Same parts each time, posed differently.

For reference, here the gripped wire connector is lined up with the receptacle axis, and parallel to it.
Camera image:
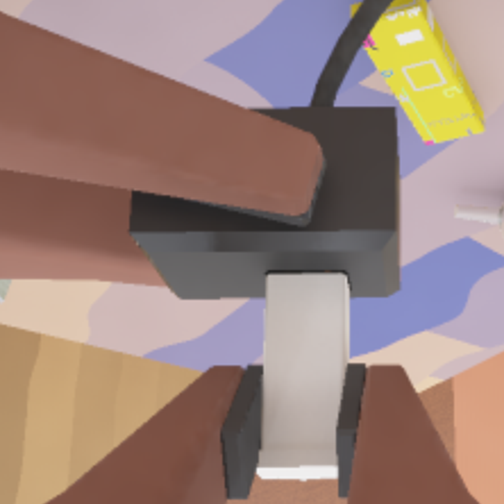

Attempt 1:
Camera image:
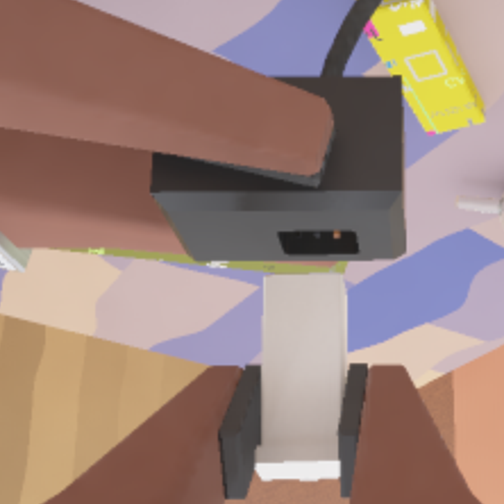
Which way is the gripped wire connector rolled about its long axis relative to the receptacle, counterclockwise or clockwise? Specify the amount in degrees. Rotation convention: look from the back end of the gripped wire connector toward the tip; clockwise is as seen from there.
0°
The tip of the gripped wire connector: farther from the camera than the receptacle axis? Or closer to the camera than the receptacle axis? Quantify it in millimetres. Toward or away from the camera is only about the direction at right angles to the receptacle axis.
3.8 mm closer
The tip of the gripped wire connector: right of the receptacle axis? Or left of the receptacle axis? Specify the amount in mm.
1.5 mm left
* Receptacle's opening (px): (319, 243)

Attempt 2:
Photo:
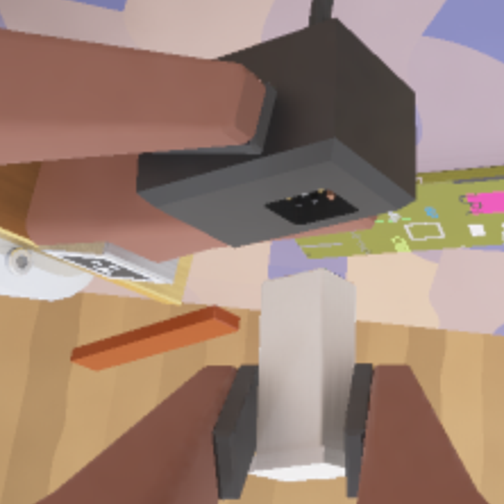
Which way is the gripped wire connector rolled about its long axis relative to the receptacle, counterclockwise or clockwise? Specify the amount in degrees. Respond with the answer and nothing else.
2° counterclockwise
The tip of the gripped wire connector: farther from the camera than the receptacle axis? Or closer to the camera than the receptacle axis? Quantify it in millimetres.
2.1 mm closer
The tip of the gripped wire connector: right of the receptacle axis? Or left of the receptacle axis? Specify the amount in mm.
0.1 mm left
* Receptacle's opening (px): (311, 208)

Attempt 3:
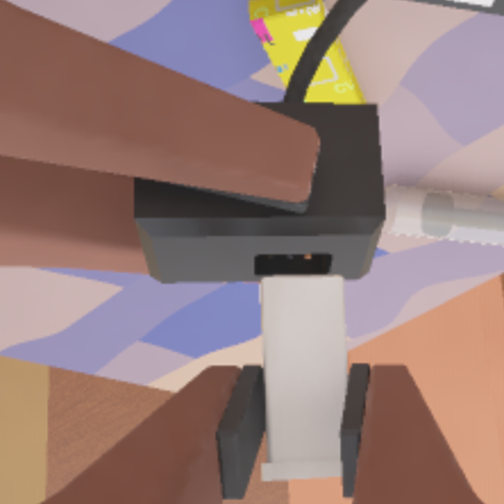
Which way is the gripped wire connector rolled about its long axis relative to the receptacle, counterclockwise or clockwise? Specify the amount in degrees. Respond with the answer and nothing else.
1° clockwise
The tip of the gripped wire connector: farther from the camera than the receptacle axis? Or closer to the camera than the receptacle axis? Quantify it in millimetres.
10.8 mm closer
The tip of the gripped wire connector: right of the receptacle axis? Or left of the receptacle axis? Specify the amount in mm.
0.9 mm right
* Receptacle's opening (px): (293, 265)

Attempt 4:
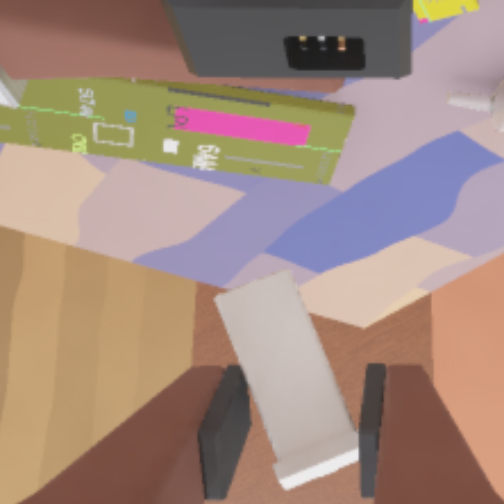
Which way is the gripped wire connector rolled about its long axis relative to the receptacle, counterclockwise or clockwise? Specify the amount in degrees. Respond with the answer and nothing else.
0°
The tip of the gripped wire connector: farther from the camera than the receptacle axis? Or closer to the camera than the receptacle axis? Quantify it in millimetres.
3.1 mm farther
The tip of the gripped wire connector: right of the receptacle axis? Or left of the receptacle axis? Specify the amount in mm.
8.0 mm left
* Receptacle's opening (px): (325, 53)

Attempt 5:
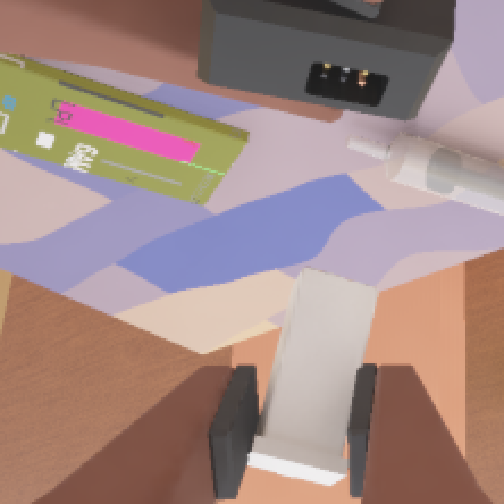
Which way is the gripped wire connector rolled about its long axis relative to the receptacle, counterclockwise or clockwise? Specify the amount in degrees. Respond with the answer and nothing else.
4° clockwise
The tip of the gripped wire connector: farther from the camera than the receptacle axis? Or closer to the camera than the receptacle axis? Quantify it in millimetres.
1.9 mm farther
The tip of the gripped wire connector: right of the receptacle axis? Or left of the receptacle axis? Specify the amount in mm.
0.7 mm right
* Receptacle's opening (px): (346, 85)

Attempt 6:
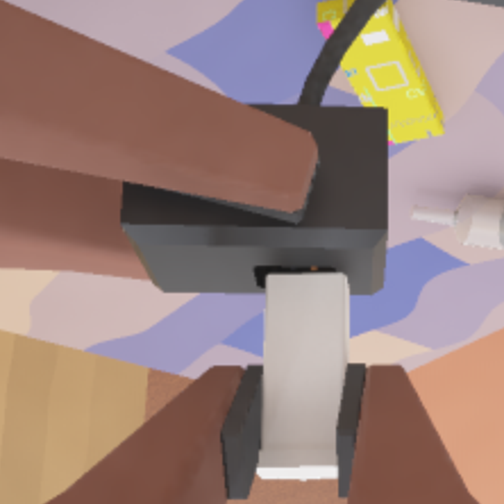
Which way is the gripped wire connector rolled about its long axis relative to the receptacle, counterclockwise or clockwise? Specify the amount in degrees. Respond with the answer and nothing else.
4° counterclockwise
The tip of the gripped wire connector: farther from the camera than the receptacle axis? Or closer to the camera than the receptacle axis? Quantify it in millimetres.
0.9 mm closer
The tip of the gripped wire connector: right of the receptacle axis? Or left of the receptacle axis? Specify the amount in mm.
1.6 mm right
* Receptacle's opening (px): (296, 278)

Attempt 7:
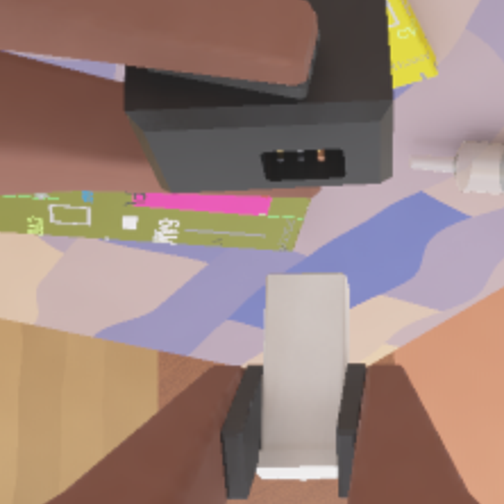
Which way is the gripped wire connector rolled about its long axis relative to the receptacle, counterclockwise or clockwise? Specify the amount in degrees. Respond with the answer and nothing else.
3° counterclockwise
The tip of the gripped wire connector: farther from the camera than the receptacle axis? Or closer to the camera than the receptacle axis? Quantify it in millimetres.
3.8 mm farther
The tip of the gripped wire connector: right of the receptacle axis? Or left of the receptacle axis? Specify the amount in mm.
0.1 mm left
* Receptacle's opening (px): (304, 165)
